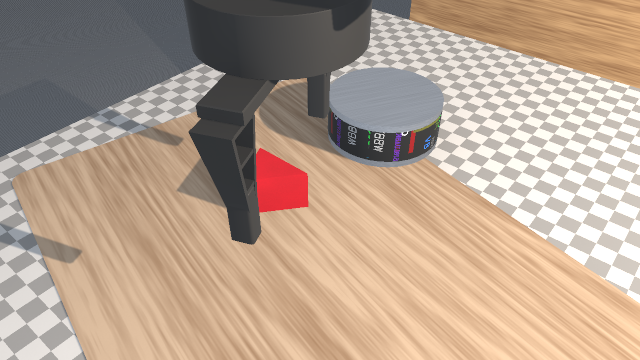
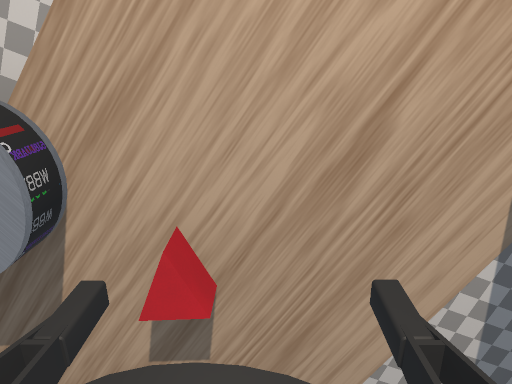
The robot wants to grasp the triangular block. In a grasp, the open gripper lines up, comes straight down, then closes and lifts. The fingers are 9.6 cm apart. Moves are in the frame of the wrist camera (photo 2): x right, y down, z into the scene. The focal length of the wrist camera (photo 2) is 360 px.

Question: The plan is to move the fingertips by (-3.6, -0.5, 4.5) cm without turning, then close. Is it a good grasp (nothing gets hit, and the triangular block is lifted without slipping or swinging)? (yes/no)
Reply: yes
